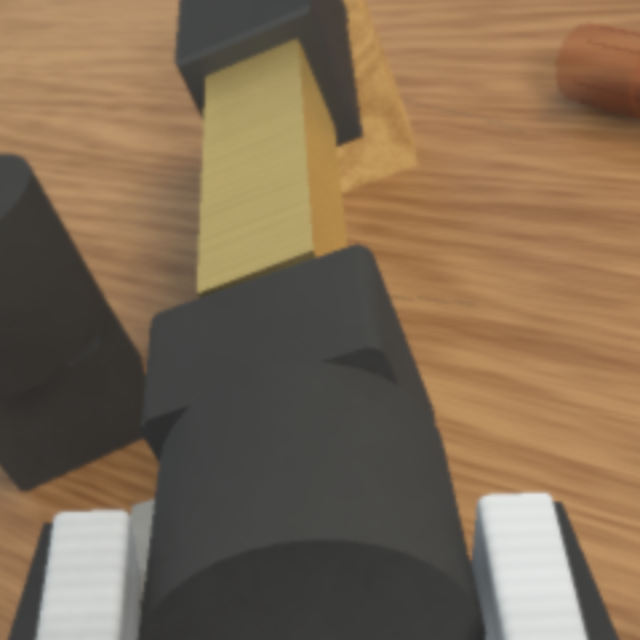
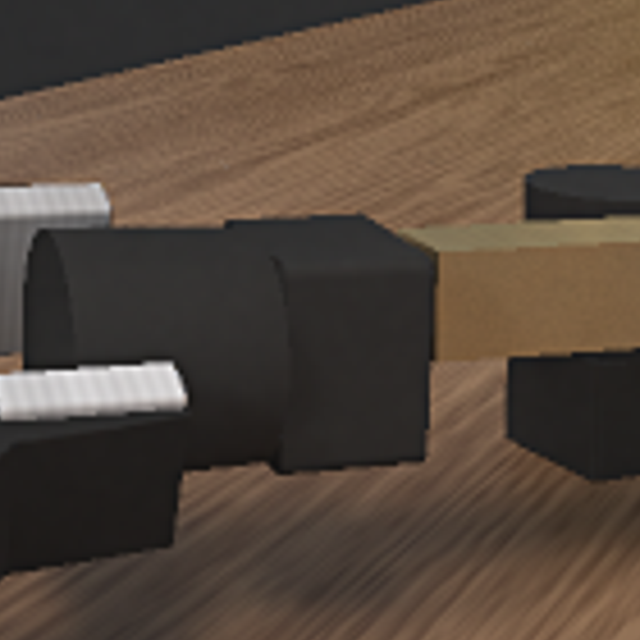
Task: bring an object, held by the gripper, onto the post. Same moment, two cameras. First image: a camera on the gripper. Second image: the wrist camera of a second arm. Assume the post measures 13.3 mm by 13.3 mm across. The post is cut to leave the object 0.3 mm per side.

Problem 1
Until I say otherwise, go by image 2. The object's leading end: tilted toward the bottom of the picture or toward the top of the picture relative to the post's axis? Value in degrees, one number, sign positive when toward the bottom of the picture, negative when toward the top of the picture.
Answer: 0
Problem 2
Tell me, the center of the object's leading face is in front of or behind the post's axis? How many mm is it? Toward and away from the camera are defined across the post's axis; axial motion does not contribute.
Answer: Behind, 1.1 mm
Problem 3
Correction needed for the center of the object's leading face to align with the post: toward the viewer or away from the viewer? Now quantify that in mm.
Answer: Toward, 1.1 mm
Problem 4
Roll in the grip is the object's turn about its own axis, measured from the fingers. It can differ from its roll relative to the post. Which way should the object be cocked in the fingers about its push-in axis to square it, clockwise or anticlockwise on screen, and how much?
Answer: clockwise, 19°
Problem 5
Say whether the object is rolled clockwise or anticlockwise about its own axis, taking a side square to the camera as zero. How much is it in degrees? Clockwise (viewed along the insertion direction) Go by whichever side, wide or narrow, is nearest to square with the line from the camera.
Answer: Clockwise, 17°
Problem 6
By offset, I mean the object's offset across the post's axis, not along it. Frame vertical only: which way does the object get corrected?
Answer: Toward the top
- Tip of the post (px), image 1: (279, 321)
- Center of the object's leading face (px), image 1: (297, 368)
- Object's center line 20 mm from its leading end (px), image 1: (303, 491)
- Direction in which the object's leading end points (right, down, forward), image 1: [-0.05, -0.72, 0.69]
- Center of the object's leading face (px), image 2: (392, 333)
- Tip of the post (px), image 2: (415, 294)
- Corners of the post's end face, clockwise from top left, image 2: (396, 228), (438, 252), (435, 363), (394, 334)
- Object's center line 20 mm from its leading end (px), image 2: (233, 344)
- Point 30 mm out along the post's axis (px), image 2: (174, 309)
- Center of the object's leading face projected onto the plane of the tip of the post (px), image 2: (414, 332)
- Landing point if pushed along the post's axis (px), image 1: (296, 353)
